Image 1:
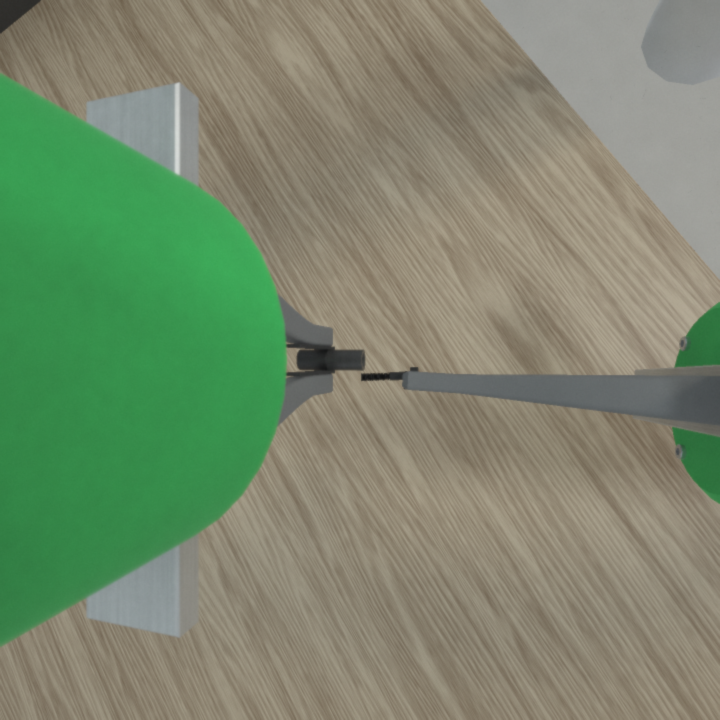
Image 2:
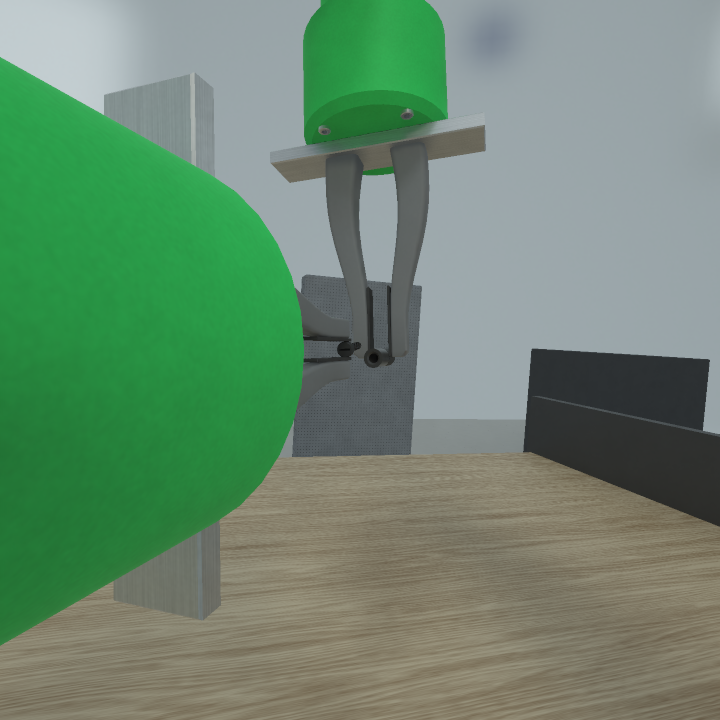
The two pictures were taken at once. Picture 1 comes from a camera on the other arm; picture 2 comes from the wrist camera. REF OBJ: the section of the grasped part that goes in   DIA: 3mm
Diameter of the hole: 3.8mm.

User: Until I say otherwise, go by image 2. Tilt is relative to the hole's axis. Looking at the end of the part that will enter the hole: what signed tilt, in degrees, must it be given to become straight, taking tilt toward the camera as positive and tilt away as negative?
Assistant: 3°

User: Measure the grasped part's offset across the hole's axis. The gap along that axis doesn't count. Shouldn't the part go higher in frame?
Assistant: No

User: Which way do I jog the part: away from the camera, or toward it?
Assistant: toward

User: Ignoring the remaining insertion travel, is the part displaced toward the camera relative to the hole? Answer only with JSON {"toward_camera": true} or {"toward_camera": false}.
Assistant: {"toward_camera": false}

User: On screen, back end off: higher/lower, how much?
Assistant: Lower, 5°

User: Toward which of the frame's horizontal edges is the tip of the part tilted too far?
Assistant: Toward the top edge
